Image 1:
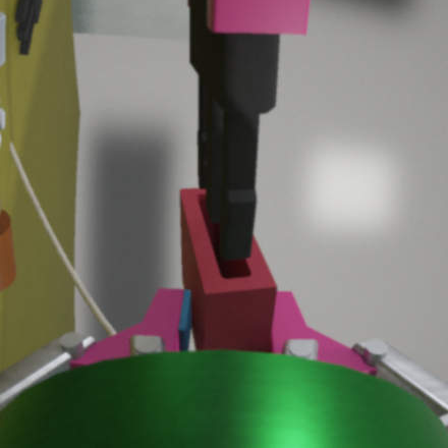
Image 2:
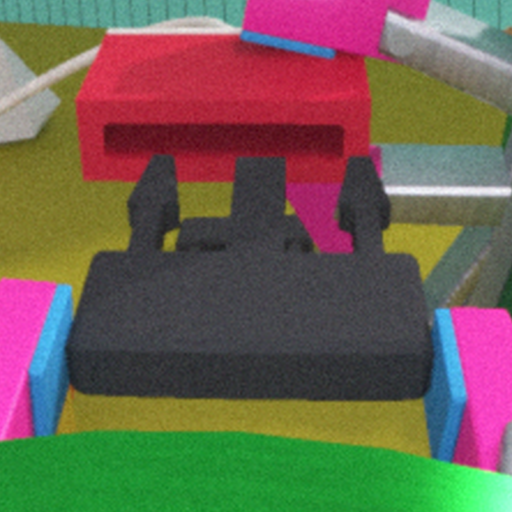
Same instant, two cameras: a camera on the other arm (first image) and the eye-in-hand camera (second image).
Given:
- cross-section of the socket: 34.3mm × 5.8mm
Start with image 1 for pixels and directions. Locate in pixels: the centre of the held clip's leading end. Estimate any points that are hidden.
(220, 215)

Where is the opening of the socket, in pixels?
(220, 229)

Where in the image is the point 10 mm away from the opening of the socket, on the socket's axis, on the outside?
(221, 187)

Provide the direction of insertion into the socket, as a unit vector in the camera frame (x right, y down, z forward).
[-0.01, 0.85, 0.53]

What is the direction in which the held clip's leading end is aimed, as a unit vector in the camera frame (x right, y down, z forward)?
[-0.01, 0.85, 0.53]

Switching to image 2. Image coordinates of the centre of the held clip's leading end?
(261, 171)

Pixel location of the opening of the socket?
(223, 142)

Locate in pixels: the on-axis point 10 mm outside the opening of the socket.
(218, 175)

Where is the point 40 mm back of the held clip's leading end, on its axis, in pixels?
(249, 353)

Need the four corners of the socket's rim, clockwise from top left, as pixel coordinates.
(102, 123), (344, 124), (343, 160), (105, 159)

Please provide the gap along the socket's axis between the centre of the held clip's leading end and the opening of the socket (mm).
6.7 mm

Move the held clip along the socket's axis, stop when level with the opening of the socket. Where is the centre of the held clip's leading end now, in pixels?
(262, 149)

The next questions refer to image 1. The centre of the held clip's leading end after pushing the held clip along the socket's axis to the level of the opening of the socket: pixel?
(220, 244)

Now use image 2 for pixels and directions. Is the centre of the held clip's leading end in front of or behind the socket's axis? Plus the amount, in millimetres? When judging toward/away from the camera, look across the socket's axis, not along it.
behind, 0.5 mm

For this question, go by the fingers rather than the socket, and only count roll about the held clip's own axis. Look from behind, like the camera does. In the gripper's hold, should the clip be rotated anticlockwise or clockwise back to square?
It should be rotated clockwise by 3.6 degrees.

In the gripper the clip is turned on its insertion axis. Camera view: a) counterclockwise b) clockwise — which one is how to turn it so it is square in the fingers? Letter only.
b

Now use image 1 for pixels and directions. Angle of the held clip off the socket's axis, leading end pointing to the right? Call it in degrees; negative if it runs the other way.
0.0
